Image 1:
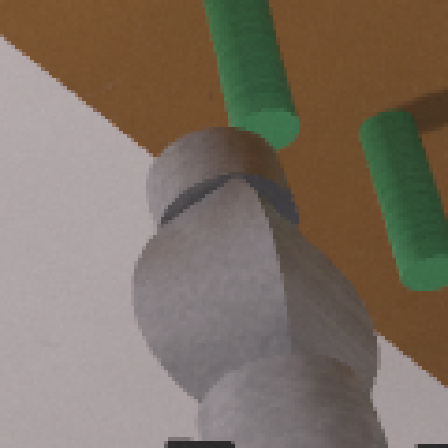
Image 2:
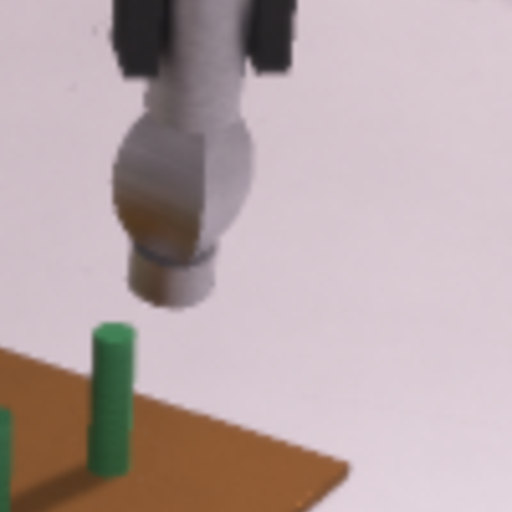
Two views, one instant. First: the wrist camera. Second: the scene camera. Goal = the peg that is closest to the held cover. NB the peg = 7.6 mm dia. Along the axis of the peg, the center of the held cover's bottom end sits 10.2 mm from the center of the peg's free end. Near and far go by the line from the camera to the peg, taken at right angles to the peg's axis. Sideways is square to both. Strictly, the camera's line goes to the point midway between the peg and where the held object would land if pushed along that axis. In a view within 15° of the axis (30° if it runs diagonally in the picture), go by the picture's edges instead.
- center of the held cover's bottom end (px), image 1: (212, 179)
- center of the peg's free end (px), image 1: (266, 131)
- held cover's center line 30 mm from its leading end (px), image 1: (268, 366)
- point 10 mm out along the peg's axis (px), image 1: (281, 196)
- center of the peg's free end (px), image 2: (114, 332)
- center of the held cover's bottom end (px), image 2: (169, 283)
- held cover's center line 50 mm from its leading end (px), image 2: (200, 35)
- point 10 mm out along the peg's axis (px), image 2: (117, 279)
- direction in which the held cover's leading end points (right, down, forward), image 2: [-0.13, 0.86, 0.49]
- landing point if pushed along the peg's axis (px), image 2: (166, 337)
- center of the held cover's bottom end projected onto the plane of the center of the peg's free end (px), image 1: (198, 113)
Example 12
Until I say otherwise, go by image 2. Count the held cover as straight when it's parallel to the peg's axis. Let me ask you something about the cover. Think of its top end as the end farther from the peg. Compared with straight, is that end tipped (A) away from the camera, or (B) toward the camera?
B
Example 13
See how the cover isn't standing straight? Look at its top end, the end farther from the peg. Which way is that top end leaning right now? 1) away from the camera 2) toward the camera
2
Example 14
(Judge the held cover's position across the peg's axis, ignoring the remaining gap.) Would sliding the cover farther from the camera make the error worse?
No
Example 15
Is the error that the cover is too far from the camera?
No
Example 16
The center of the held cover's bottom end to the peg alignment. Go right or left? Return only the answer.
left
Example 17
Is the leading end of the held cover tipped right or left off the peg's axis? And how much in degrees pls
left, 3°
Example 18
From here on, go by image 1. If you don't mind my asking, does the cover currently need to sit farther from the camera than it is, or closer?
farther
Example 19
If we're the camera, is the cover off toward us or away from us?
toward us
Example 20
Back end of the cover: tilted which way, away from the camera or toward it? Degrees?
Toward the camera, 11°
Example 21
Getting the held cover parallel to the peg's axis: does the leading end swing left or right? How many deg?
right, 3°
